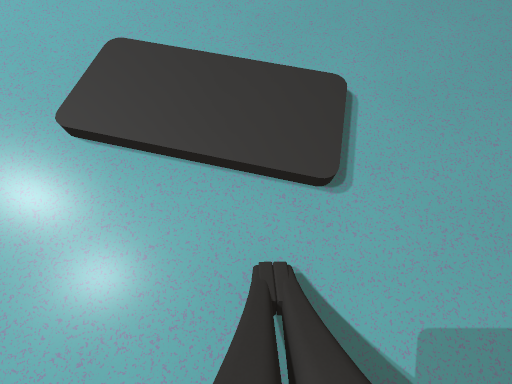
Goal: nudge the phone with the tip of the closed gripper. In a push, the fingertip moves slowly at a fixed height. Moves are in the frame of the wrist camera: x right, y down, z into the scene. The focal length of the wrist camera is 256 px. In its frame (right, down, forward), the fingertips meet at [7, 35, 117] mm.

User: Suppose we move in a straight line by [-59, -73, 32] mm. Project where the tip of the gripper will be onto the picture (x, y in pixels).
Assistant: [167, 128]

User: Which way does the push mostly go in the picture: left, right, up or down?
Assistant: up

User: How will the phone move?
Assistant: It slides, and turns clockwise by about 15° (seen from above).
